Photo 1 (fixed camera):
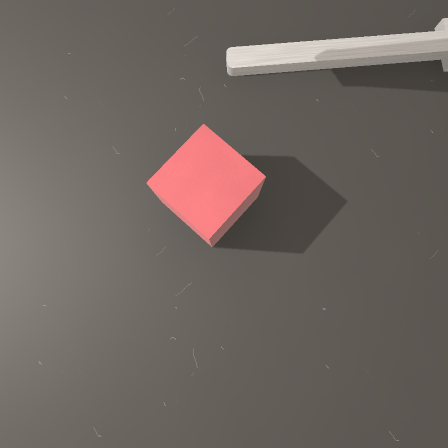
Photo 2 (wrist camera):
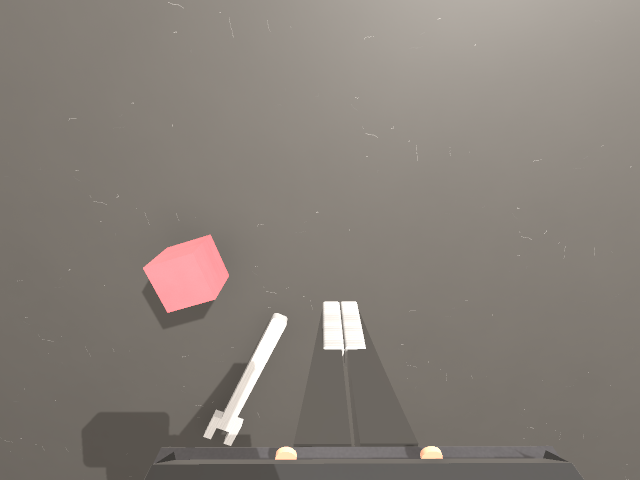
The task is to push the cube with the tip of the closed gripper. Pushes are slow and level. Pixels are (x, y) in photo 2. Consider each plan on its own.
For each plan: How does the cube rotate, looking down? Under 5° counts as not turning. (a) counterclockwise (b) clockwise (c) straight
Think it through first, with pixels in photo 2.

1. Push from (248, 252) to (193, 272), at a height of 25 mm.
Center of mass: (189, 272)
The line of the push goes through the center of mass.
That leaves almost no lever to turn it.
Answer: c

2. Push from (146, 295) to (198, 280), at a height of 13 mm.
Center of mass: (189, 272)
Looking along the push, its line passes 12 mm right of the center of mass.
Pushing on the right turns it counterclockwise.
Answer: a

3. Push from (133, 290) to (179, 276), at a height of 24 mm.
Center of mass: (189, 272)
The line of the push goes through the center of mass.
That leaves almost no lever to turn it.
Answer: c

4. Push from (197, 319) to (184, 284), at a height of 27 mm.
Center of mass: (189, 272)
Looking along the push, its line passes 5 mm left of the center of mass.
Pushing on the left turns it clockwise.
Answer: b

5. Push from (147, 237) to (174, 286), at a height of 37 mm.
Center of mass: (189, 272)
Looking along the push, its line passes 8 mm right of the center of mass.
Pushing on the right turns it counterclockwise.
Answer: a

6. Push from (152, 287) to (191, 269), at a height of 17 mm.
Center of mass: (189, 272)
The line of the push goes through the center of mass.
That leaves almost no lever to turn it.
Answer: c

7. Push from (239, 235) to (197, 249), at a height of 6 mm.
Center of mass: (189, 272)
Looking along the push, its line passes 13 mm right of the center of mass.
Pushing on the right turns it counterclockwise.
Answer: a

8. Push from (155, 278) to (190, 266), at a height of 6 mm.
Center of mass: (189, 272)
The line of the push goes through the center of mass.
That leaves almost no lever to turn it.
Answer: c
